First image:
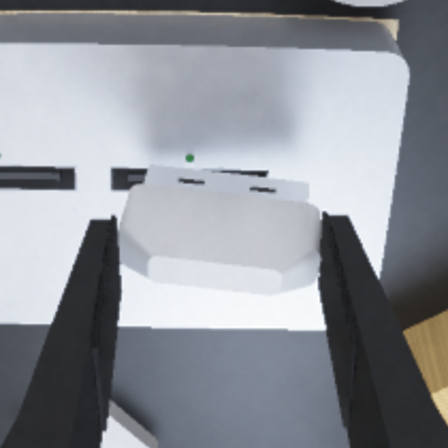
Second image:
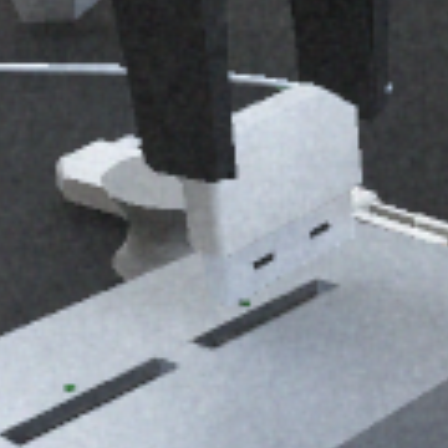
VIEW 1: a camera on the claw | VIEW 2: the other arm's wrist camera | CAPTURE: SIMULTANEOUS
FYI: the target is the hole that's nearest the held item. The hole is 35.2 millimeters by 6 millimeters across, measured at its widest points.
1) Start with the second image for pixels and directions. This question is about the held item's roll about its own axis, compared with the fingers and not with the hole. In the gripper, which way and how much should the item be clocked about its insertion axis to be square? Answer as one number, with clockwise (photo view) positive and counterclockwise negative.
-5°
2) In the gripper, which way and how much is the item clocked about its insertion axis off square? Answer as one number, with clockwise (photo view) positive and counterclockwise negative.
5°
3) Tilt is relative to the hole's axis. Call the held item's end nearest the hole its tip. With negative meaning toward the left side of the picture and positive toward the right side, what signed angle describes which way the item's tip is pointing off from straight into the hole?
+3°
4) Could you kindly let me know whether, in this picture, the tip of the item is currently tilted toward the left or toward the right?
The tip is tilted toward the right.
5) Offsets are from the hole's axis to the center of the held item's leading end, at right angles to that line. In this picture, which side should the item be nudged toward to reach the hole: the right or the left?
It should be nudged toward the left.
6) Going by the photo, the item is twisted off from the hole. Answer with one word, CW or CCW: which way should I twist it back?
CCW
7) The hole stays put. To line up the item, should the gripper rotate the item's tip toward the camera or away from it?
Rotate the tip 6° toward the camera.
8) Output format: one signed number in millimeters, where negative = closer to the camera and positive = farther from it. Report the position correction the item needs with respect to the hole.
-8.1
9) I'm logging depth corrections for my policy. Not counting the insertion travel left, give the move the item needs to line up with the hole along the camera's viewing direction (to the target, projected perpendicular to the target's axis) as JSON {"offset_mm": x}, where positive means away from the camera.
{"offset_mm": -8.1}
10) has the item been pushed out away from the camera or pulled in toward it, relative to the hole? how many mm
pushed out away from the camera, 8.1 mm
